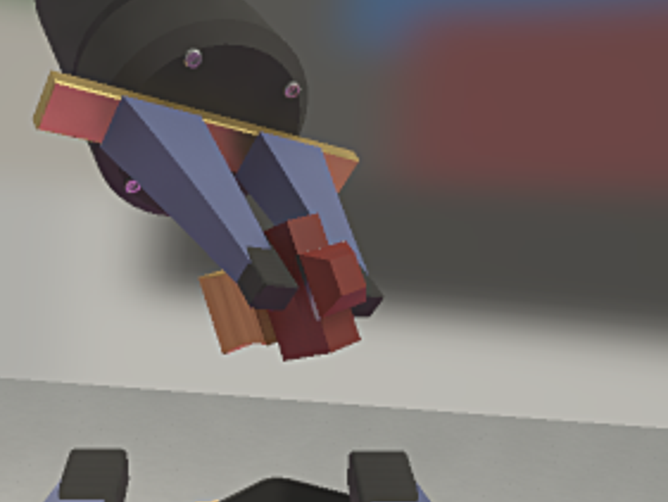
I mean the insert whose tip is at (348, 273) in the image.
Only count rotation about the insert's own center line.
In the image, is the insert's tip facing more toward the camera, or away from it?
toward
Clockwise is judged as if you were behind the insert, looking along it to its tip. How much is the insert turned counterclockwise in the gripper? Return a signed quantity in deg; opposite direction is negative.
-18.9
